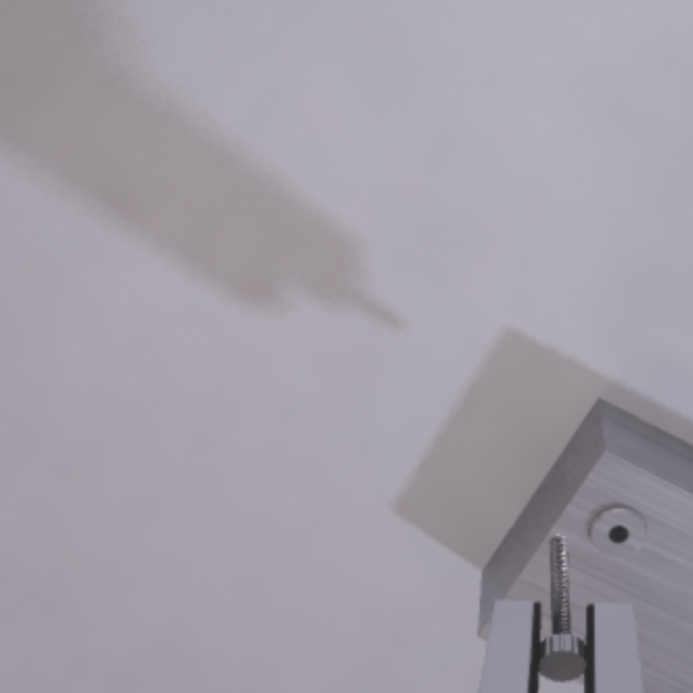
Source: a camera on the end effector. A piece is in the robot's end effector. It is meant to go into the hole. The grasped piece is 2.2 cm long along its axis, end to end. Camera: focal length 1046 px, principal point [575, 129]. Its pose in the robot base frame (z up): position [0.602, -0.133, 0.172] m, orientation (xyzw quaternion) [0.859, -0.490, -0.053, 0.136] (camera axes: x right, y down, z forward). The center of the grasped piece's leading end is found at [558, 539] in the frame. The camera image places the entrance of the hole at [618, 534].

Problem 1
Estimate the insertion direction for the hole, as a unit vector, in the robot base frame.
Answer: [0.00, 0.00, -1.00]
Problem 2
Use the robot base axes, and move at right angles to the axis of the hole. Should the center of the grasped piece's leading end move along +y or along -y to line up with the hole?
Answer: -y
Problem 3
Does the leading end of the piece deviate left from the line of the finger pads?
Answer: yes
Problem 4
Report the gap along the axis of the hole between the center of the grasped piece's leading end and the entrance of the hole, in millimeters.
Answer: 10.0
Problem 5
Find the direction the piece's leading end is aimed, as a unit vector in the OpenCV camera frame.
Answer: [-0.04, -0.46, 0.89]
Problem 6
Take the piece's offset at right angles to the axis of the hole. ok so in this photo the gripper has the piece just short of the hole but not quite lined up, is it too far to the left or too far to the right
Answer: too far to the left
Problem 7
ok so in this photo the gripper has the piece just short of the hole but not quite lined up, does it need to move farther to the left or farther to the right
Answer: farther to the right
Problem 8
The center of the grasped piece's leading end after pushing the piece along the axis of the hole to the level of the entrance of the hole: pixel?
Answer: [556, 501]
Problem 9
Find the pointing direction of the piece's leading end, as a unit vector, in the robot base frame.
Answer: [0.16, 0.10, -0.98]
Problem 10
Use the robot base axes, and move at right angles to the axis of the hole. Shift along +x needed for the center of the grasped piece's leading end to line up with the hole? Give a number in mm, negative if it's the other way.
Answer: -0.6
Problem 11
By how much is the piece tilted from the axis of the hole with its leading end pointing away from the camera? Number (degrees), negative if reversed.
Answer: -10.9
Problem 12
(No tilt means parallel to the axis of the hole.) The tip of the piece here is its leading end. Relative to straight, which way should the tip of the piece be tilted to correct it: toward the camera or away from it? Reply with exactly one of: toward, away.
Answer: away
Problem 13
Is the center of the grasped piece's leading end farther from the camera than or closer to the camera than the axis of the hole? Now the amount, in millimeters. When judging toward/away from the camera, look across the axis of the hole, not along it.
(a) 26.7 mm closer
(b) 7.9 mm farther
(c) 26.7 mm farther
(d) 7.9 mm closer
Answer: d
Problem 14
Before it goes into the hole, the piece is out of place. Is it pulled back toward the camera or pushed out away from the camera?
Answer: Pulled back
